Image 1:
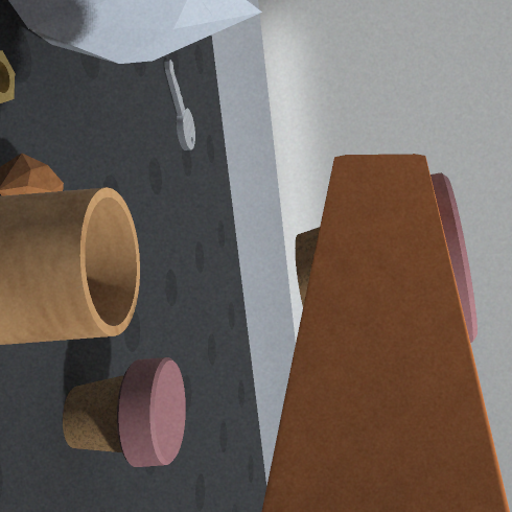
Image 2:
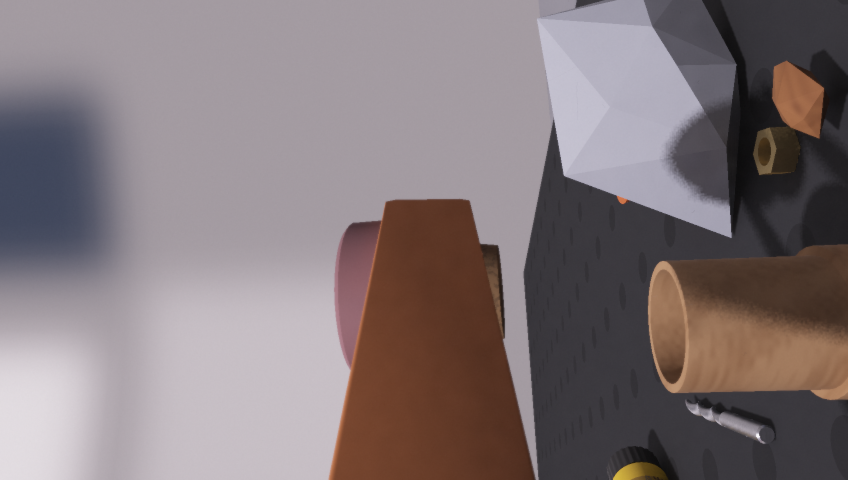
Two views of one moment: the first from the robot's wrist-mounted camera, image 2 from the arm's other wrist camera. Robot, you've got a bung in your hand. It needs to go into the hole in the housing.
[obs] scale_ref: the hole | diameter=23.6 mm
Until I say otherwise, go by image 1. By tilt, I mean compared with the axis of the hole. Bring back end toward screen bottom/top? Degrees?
Toward screen bottom, 5°

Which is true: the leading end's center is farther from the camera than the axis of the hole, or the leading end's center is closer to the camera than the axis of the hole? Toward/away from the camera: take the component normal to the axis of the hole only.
Farther
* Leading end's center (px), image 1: [306, 282]
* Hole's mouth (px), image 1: [113, 261]
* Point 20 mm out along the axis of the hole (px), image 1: [221, 252]
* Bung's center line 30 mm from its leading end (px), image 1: [459, 256]
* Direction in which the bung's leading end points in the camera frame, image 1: [-0.98, 0.17, 0.03]
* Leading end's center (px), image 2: [501, 291]
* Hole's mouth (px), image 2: [666, 326]
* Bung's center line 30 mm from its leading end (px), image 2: [357, 300]
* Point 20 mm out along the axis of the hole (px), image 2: [569, 328]
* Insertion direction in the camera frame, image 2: [1.00, -0.04, -0.07]
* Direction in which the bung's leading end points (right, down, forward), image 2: [0.98, -0.07, -0.16]
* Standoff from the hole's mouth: 34.1 mm
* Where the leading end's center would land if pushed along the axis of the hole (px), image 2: [673, 285]
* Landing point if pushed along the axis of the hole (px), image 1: [131, 296]
